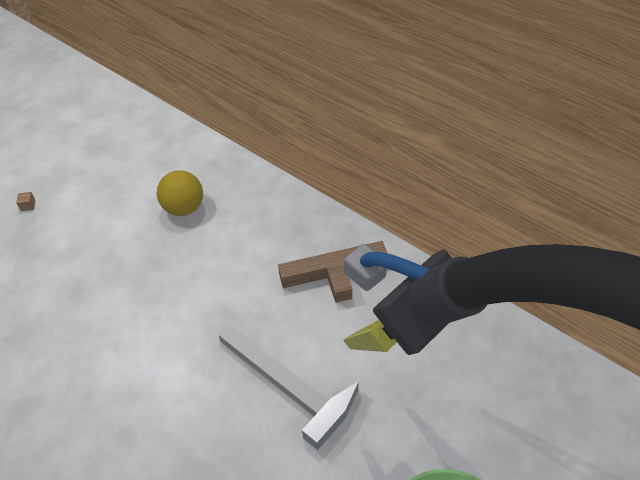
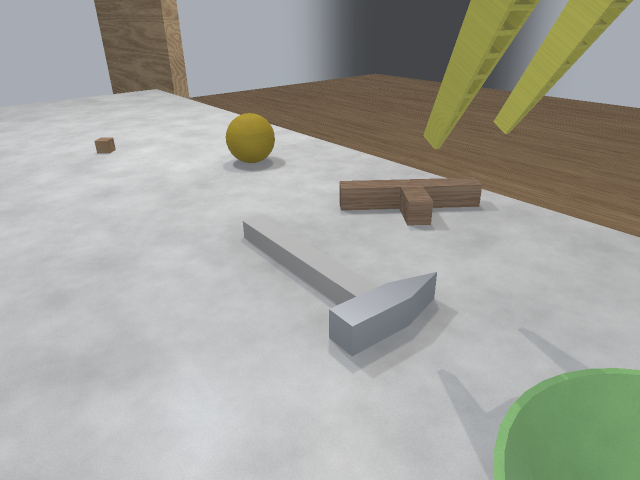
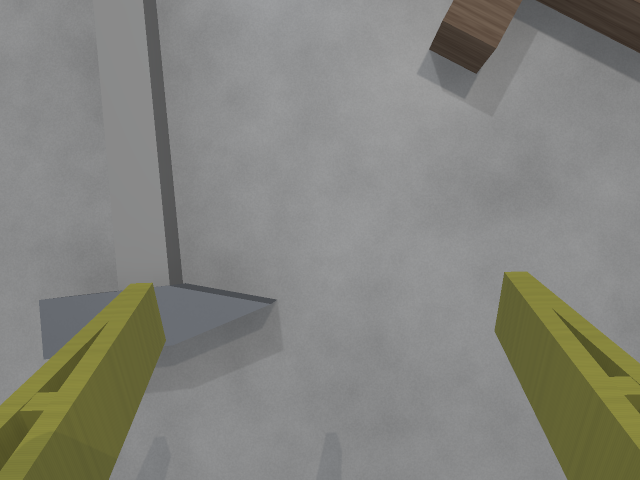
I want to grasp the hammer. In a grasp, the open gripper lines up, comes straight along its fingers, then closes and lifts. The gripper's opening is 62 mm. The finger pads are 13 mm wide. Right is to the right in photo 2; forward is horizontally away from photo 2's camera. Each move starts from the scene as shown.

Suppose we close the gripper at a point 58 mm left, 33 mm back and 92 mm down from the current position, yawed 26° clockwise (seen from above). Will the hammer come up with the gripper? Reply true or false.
false

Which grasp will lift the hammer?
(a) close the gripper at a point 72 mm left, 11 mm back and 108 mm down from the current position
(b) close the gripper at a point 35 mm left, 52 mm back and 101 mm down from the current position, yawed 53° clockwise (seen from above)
(a)

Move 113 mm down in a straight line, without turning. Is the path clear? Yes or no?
No

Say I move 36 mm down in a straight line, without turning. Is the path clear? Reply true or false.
true

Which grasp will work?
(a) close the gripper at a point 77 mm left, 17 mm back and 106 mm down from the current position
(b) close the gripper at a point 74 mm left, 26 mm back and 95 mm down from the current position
(a)

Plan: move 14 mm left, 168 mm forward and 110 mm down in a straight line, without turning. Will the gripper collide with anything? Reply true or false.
true
